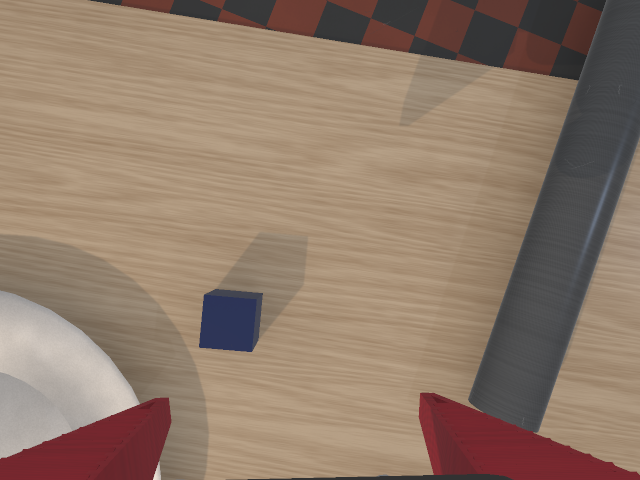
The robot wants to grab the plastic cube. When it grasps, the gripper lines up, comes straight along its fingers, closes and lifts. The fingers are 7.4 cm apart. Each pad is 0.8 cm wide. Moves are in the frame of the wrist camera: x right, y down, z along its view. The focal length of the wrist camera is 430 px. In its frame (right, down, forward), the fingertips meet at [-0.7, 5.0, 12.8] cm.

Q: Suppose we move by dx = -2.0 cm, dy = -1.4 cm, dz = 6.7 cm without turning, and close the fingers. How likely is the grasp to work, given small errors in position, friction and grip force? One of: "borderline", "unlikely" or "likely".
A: borderline

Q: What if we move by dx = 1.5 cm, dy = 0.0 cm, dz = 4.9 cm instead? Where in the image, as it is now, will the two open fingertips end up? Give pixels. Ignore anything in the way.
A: [249, 362] and [429, 359]

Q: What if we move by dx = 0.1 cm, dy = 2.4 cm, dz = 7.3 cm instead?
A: [227, 400] and [385, 397]

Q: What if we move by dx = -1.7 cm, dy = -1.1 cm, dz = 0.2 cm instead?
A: [116, 370] and [361, 366]

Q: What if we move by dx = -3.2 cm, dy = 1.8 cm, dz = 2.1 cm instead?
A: [100, 436] and [314, 431]

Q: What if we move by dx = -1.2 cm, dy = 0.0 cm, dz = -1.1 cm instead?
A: [114, 425] and [386, 419]

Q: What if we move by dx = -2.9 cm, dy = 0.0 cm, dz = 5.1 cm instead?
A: [143, 361] and [321, 357]

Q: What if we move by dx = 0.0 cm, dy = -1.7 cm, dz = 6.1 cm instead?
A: [218, 315] and [387, 312]
